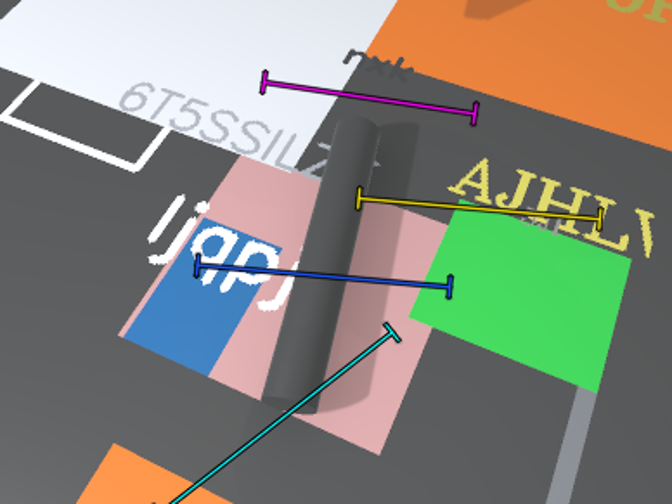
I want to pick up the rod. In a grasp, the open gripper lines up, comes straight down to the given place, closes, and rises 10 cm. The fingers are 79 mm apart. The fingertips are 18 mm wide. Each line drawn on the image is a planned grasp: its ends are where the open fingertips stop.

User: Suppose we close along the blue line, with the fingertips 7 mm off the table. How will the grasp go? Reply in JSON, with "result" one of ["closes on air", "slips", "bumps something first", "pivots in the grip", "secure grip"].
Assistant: {"result": "secure grip"}
